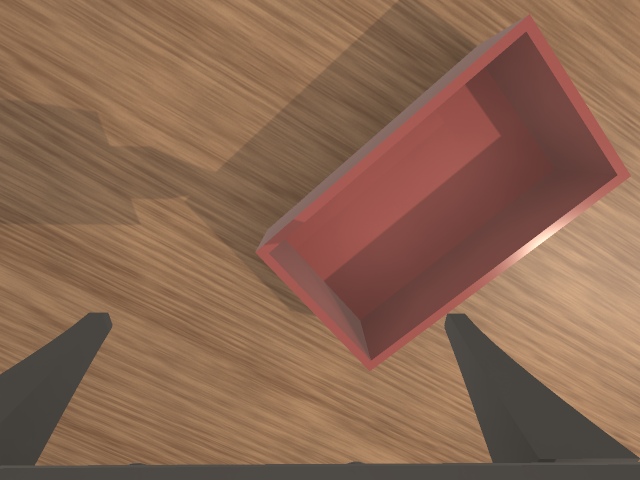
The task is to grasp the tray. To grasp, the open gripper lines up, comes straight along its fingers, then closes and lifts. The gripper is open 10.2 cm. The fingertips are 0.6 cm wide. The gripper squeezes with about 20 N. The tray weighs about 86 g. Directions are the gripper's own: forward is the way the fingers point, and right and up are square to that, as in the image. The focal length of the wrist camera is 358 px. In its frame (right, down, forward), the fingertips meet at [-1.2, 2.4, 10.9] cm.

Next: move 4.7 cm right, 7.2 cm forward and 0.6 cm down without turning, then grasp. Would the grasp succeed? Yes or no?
No

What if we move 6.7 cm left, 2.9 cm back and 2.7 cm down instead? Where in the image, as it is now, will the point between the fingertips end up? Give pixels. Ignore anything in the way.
[25, 470]

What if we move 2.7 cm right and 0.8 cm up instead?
[368, 298]

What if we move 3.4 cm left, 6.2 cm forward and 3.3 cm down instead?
[224, 283]
